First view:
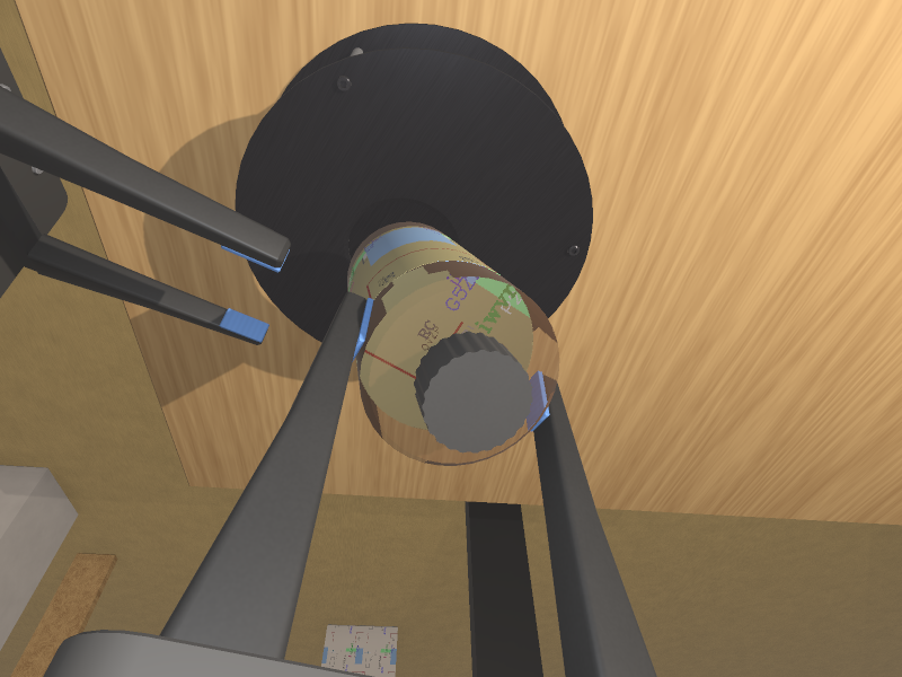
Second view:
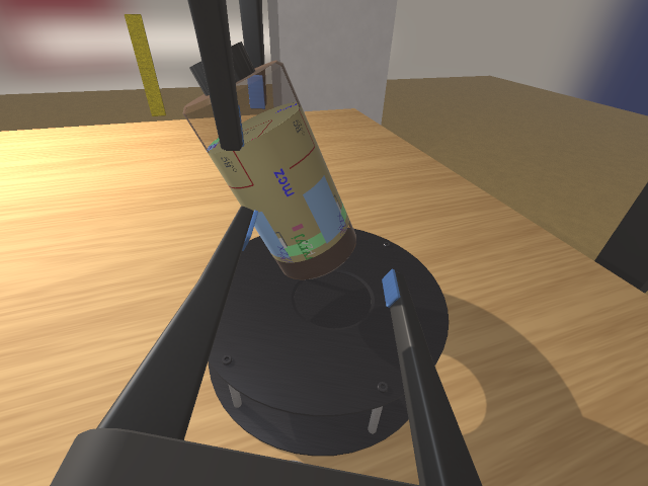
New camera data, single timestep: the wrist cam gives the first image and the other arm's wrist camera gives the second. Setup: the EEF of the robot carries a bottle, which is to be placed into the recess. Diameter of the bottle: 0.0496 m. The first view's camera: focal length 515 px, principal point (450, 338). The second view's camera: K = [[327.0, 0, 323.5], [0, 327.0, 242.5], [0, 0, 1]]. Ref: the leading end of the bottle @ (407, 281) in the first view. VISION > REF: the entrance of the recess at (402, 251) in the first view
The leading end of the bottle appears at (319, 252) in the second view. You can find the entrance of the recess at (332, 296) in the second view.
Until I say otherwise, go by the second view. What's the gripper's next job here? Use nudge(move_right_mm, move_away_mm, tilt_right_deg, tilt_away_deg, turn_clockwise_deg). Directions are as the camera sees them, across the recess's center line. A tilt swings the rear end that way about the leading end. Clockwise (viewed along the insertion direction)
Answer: nudge(10.1, 0.4, 24, 0, 0)
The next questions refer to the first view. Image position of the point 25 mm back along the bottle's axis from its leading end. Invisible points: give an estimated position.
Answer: (416, 296)
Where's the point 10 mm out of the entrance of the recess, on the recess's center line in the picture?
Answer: (401, 263)
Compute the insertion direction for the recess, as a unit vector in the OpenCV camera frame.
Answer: [-0.02, -0.66, 0.75]
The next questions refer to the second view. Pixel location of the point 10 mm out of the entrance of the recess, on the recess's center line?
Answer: (333, 285)
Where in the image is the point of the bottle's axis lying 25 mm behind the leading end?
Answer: (302, 220)
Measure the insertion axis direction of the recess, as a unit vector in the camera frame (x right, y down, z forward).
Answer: [-0.03, 0.80, 0.59]
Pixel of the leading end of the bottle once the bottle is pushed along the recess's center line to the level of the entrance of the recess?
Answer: (317, 296)
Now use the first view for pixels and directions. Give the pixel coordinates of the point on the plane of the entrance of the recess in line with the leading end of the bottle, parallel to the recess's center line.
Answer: (410, 235)
